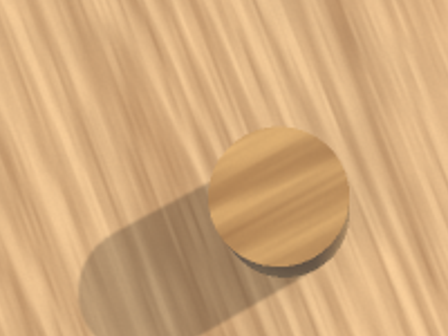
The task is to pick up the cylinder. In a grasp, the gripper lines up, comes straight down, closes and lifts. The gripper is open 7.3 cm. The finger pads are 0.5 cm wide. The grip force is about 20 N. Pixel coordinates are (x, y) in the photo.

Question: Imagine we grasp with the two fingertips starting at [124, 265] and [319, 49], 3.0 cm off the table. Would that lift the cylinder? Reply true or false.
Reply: false
